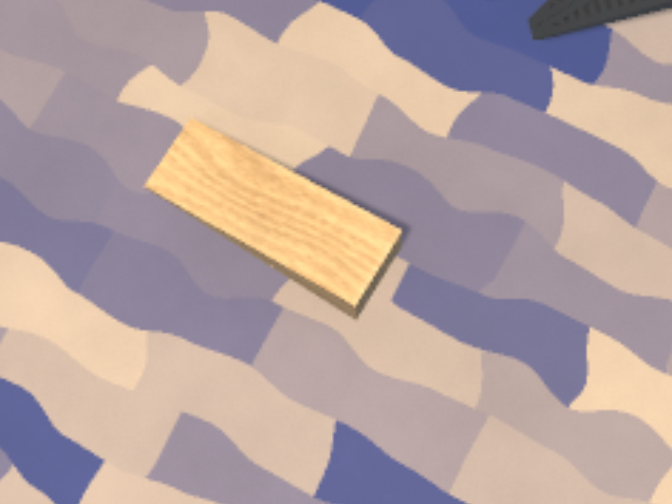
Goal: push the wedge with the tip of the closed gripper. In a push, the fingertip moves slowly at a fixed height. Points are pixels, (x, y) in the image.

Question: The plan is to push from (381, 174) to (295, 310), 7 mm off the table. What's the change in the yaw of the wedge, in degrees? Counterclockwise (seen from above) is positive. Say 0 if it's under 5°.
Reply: -43
